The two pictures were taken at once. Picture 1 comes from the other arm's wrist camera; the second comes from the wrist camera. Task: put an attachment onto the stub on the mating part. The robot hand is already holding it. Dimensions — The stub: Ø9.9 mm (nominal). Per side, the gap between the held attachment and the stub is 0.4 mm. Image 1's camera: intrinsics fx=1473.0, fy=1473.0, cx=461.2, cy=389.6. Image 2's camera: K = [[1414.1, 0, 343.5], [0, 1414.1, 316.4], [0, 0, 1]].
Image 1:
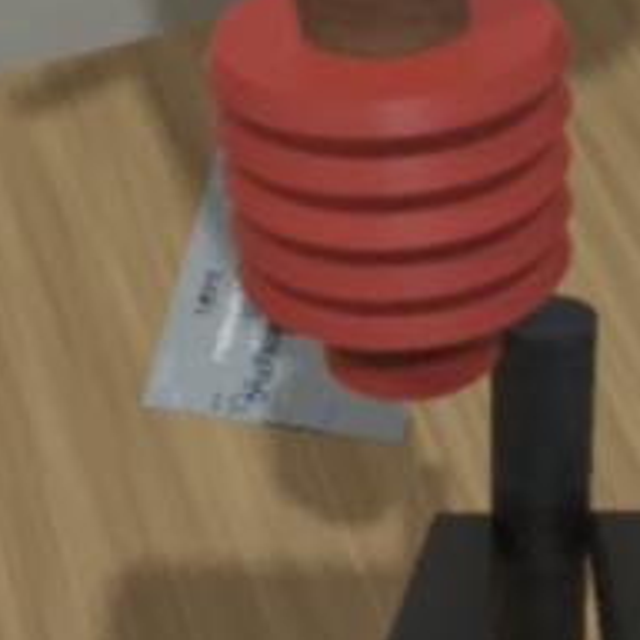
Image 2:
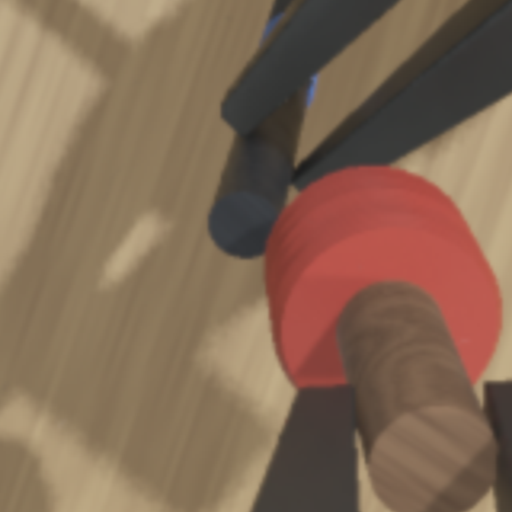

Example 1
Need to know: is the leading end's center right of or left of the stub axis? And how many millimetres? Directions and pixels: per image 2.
right, 16 mm
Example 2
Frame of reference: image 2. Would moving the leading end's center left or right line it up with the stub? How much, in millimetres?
left, 16 mm
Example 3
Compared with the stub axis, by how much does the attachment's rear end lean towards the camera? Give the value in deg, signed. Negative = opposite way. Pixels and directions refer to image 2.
7
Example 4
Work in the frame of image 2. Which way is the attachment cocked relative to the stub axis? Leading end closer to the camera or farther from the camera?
farther
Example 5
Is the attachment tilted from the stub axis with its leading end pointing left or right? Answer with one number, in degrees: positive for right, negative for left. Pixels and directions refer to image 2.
-8
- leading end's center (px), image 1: (412, 348)
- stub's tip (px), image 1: (544, 315)
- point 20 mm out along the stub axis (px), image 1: (548, 102)
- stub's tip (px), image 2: (244, 225)
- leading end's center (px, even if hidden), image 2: (361, 241)
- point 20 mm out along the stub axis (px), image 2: (225, 295)
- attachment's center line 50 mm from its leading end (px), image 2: (417, 413)
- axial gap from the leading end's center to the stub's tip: 2 mm
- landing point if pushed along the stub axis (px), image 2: (361, 234)
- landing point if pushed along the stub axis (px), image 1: (413, 369)
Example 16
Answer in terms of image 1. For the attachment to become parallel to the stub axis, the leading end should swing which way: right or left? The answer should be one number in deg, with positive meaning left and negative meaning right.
2
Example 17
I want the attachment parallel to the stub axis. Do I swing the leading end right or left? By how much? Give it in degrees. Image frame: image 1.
left, 2°
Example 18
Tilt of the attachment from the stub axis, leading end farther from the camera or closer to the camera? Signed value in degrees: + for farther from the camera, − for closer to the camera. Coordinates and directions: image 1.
10
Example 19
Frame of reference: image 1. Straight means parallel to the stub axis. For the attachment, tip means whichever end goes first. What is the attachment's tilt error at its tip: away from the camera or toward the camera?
The tip is off by 10° away from the camera.
